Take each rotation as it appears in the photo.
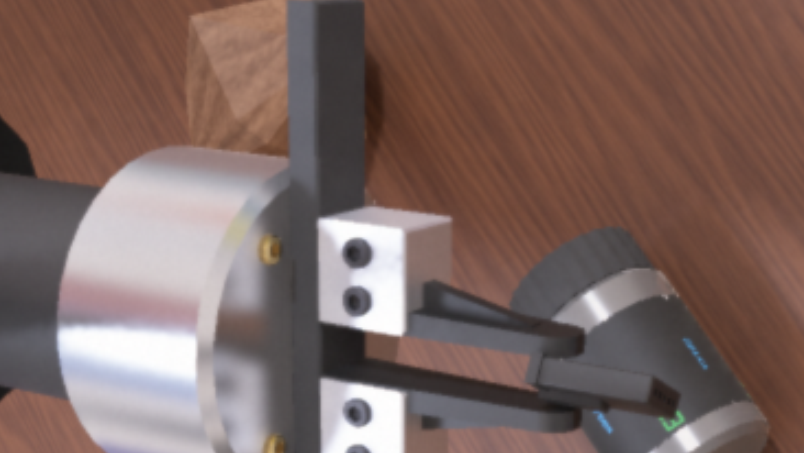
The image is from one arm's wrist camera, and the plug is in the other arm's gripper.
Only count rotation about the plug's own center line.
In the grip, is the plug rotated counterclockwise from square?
no
